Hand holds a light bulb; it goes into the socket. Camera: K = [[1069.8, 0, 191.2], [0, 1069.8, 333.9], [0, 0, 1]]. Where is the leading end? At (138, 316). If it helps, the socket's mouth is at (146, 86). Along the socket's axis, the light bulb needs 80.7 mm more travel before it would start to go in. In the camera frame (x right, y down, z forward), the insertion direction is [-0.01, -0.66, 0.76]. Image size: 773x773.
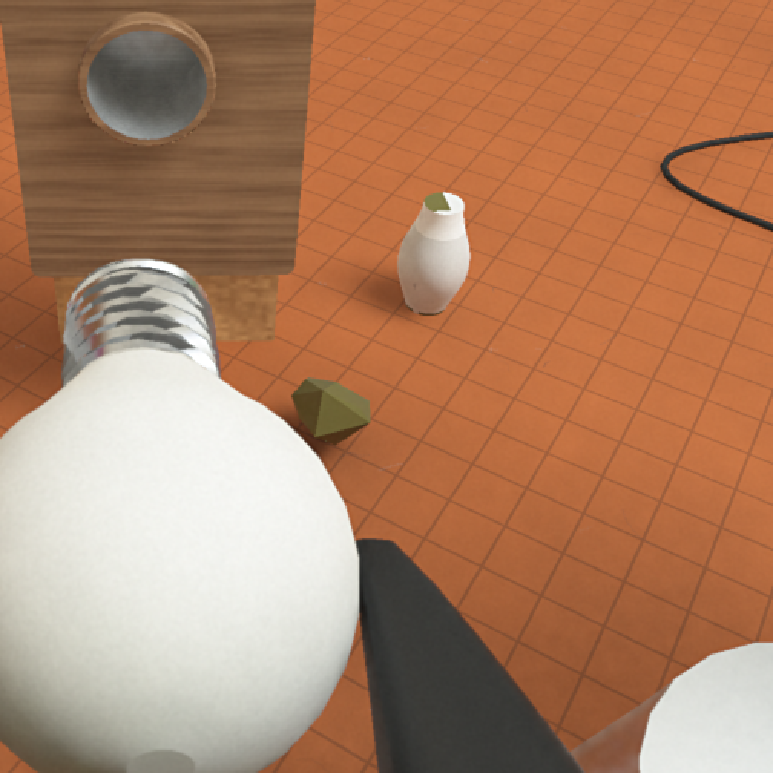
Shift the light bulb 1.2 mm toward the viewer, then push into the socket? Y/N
No. Tilt the light bulb's tail end 3° to the left and 4° away from the viewer, pivoting on its leading end. Then make that move, and push it straight in.

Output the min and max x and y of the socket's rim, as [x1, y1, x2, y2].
[87, 31, 206, 138]

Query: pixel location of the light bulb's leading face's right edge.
(206, 316)

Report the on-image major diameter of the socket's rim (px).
120 px

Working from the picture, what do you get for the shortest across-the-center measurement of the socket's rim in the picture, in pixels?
108 px

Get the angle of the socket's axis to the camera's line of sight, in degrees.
28°

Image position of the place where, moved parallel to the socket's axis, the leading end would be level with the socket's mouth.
(146, 91)
